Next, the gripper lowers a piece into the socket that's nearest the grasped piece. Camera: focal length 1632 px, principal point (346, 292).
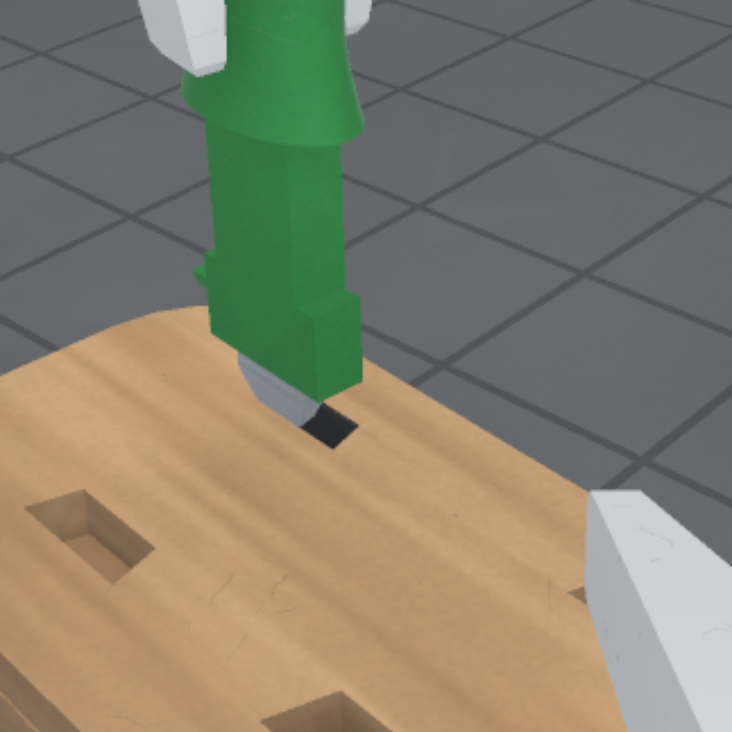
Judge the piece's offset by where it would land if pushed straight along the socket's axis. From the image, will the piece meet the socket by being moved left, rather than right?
No

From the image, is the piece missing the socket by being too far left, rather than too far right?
Yes

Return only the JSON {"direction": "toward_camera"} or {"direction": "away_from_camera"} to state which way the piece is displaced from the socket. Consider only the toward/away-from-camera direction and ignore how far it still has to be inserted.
{"direction": "toward_camera"}

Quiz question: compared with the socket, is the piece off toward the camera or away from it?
Toward it
